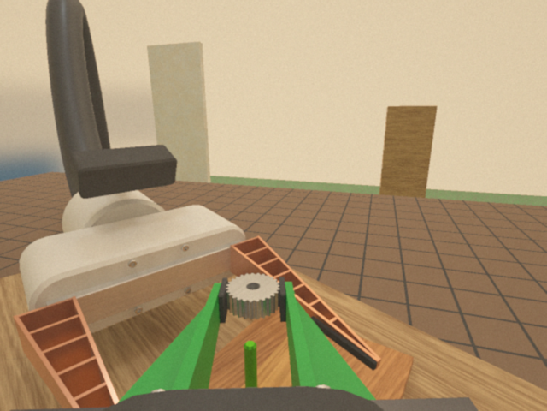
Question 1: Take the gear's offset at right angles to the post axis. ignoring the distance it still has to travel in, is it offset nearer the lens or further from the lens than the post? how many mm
further from the lens, 1 mm

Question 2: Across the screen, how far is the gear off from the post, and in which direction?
2 mm to the right
